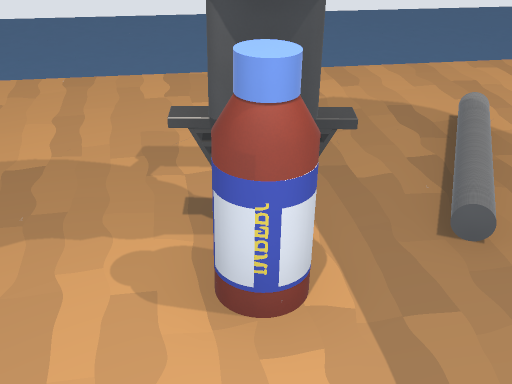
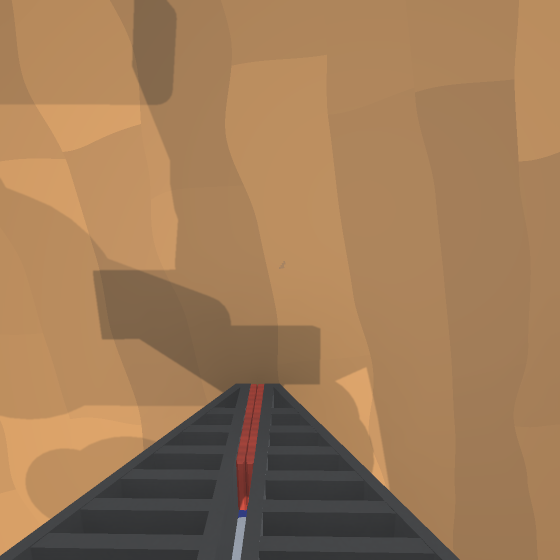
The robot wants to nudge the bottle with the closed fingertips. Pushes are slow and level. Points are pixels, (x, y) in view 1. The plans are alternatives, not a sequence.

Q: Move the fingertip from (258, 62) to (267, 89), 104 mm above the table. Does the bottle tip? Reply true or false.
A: true

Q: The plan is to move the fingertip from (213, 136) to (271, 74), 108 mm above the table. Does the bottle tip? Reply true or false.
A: true
